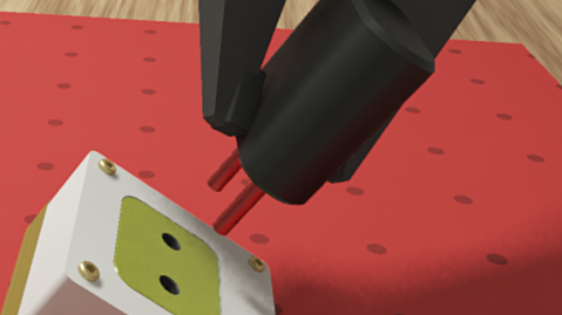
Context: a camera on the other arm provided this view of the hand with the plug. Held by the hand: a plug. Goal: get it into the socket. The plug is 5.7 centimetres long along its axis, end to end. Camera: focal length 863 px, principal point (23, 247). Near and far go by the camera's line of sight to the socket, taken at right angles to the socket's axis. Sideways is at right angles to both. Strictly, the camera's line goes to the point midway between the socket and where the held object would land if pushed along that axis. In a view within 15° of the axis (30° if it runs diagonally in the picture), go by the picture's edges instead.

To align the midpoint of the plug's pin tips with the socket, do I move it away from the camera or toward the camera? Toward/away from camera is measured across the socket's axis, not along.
toward
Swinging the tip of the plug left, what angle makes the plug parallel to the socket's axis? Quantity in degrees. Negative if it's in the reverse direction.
1
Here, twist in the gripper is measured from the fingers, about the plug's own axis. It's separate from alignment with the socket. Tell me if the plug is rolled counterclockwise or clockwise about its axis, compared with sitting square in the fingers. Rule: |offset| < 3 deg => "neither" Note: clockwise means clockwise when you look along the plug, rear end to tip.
clockwise
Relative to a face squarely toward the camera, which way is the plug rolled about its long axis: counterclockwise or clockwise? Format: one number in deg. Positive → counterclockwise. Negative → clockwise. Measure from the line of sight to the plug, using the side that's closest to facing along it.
25
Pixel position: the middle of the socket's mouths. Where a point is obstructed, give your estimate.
(170, 262)
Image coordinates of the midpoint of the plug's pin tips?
(215, 208)
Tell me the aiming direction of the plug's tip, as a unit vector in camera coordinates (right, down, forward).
[-0.50, 0.67, 0.55]
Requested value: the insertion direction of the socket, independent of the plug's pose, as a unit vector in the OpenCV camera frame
[-0.52, 0.65, 0.55]
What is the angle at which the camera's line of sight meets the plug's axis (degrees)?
66
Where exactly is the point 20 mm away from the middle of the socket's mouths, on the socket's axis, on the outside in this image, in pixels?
(222, 208)
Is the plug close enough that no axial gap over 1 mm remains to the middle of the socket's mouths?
no
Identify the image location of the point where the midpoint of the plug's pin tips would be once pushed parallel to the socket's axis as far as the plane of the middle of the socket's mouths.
(172, 253)
